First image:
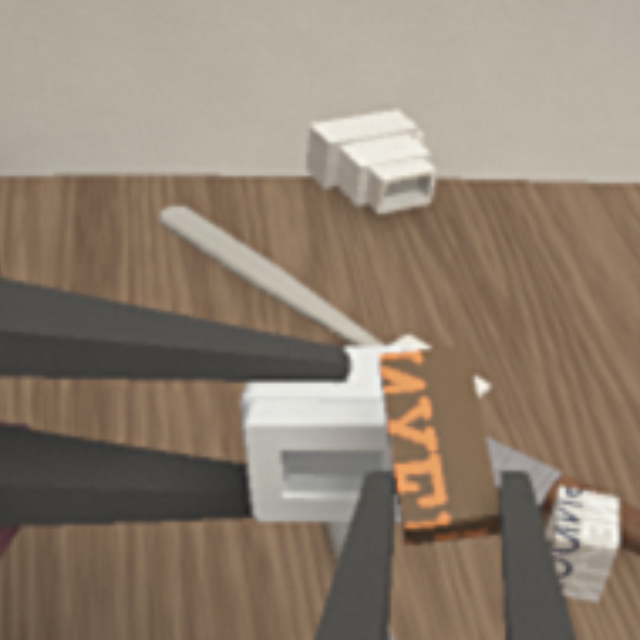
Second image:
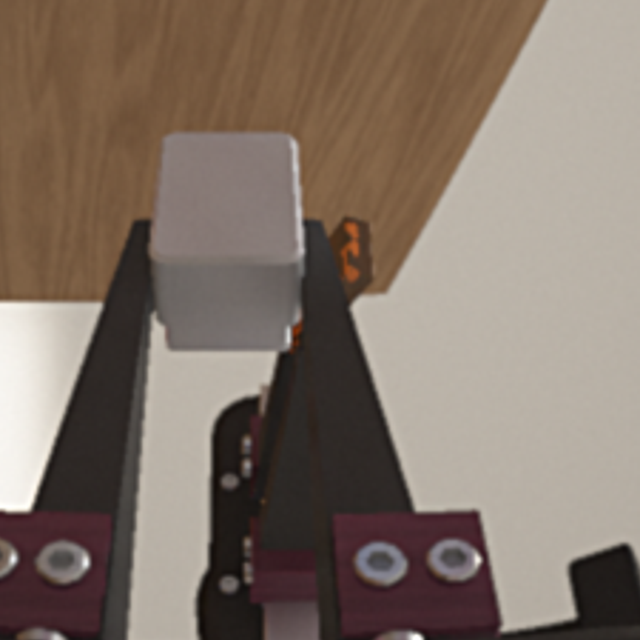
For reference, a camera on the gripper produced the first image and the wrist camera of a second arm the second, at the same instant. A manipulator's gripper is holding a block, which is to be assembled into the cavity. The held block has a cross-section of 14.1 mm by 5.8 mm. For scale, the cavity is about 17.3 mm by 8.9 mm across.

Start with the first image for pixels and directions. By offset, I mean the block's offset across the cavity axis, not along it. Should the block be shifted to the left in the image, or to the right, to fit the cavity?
It should be shifted to the left.

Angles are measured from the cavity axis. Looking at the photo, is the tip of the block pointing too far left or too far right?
It's pointing too far left.

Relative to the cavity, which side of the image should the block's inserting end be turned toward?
Right

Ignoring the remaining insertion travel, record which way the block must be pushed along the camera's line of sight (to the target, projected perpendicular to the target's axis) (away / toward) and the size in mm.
Away, 27.7 mm

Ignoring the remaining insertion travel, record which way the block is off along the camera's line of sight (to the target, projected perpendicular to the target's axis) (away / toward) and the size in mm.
Toward, 27.7 mm

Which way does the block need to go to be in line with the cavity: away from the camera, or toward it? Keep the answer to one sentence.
It needs to go away from the camera.

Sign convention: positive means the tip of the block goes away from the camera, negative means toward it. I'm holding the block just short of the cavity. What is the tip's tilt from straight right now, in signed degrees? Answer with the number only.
-21

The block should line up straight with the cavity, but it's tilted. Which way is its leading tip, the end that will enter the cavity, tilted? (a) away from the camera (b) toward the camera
b

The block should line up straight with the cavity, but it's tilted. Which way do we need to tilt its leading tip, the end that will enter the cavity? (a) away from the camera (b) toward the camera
a
